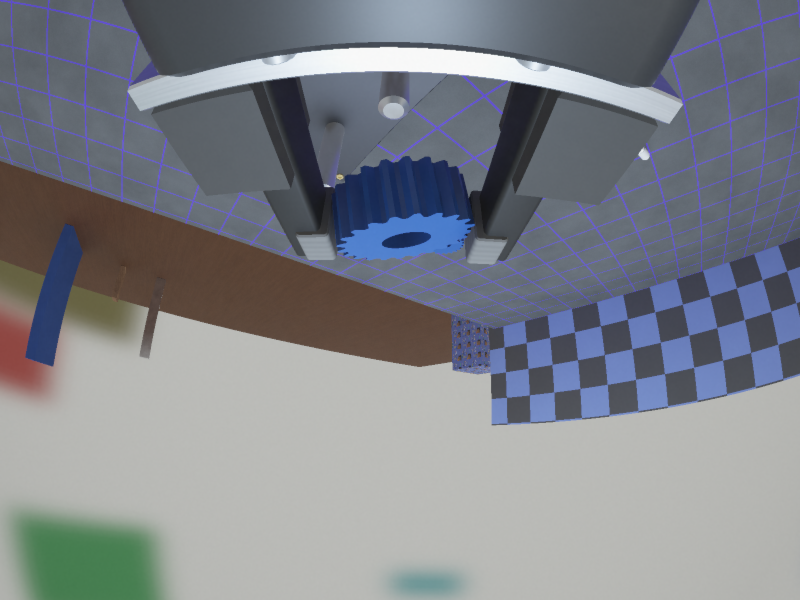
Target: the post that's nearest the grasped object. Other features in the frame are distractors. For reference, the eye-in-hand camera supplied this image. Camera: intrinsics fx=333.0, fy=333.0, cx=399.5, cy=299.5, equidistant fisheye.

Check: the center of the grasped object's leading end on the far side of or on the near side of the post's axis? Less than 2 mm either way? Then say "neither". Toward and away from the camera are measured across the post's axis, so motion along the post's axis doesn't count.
neither

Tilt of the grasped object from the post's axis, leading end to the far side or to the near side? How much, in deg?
13° to the near side

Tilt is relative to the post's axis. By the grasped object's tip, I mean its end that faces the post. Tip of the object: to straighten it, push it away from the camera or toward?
Away

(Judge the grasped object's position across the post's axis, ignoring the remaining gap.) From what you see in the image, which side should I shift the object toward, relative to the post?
The left

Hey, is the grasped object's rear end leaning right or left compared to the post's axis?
right

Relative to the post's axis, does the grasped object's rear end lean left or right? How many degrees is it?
11° right
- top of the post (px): (393, 110)
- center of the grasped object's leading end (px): (398, 191)
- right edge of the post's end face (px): (403, 111)
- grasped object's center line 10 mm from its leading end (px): (403, 222)
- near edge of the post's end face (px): (393, 102)
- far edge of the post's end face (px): (393, 118)
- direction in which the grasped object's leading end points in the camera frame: [-0.15, -0.98, 0.12]
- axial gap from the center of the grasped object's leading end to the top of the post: 40 mm
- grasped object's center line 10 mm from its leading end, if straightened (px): (397, 218)
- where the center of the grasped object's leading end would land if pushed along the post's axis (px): (401, 110)
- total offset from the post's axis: 3 mm
